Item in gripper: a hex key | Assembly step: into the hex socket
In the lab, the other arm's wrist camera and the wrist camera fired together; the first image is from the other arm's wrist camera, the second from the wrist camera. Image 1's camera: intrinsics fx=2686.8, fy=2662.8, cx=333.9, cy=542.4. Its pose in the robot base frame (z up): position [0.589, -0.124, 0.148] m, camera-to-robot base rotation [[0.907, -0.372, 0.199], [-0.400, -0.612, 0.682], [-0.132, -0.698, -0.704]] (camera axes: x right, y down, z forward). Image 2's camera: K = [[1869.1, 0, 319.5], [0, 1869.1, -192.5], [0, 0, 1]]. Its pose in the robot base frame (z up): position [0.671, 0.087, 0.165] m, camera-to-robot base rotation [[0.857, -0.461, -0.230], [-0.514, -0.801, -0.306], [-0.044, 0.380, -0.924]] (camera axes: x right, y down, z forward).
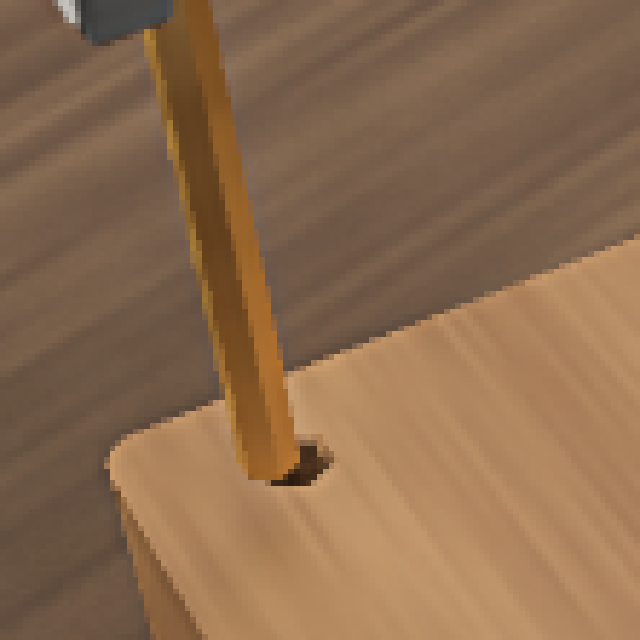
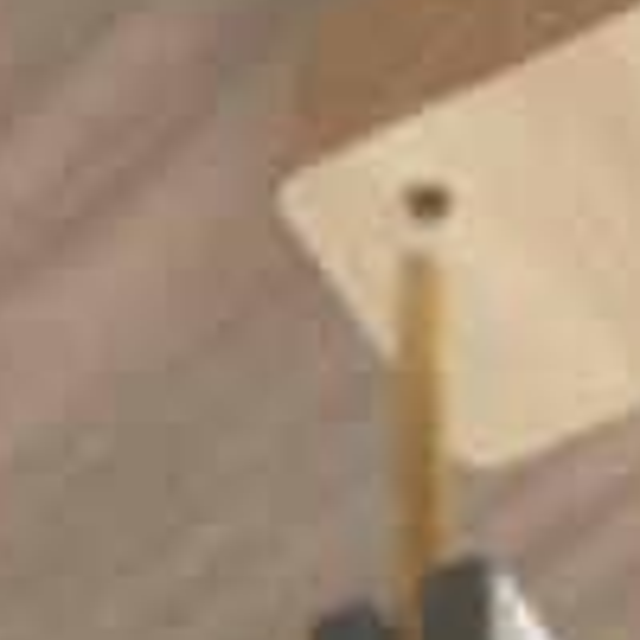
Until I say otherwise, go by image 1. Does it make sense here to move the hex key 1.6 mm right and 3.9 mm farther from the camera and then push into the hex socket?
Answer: Yes. It's already straight, so go ahead.

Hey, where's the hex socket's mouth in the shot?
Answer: x=293, y=459

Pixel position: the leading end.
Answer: x=269, y=463

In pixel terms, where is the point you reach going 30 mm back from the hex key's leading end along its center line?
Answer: x=192, y=90

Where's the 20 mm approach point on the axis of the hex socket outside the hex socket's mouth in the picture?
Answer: x=247, y=229

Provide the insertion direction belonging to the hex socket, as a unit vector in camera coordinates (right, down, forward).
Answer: [0.13, 0.70, 0.70]

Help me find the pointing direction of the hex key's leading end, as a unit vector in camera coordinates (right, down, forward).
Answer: [0.13, 0.70, 0.70]

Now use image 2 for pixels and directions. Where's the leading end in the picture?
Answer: x=419, y=268

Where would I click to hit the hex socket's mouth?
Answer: x=425, y=204

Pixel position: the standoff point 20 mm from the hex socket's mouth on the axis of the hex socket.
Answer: x=427, y=350

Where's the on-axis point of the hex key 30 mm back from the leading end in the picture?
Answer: x=421, y=519

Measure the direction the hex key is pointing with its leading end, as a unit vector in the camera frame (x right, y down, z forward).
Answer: [0.04, -0.38, 0.92]

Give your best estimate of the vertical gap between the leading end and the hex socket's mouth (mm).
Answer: 3.7 mm

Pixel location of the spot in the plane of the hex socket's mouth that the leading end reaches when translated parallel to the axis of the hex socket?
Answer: x=419, y=243

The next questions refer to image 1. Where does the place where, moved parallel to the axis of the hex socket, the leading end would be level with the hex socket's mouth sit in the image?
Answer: x=278, y=503
